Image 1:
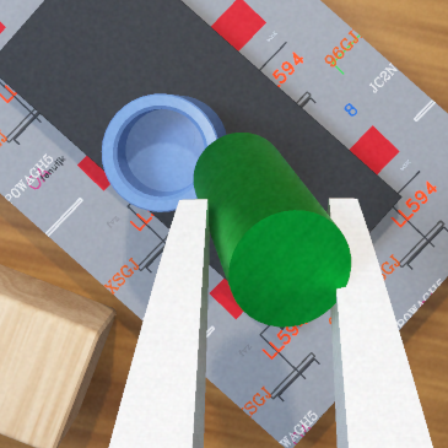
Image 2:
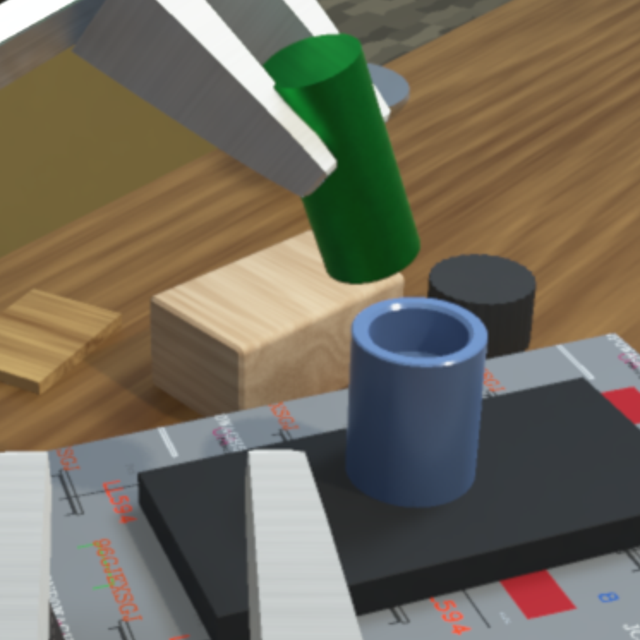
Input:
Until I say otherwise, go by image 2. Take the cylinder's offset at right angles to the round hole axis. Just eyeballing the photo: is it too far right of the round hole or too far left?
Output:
It's too far left.
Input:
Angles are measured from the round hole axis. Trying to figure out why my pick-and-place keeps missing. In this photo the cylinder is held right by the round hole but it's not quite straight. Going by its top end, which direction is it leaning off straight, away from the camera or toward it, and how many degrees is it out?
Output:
Toward the camera, 7°
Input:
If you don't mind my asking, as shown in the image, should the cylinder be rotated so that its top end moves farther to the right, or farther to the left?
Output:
Its top end should move 17° farther to the right.
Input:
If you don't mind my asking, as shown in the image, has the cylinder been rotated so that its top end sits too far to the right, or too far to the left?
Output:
Its top end sits 17° too far to the left.
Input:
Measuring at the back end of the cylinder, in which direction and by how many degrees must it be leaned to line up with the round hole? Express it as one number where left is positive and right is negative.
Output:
-17°
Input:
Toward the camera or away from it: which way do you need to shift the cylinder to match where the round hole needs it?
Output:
Away
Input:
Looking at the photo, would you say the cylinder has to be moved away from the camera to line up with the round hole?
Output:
Yes
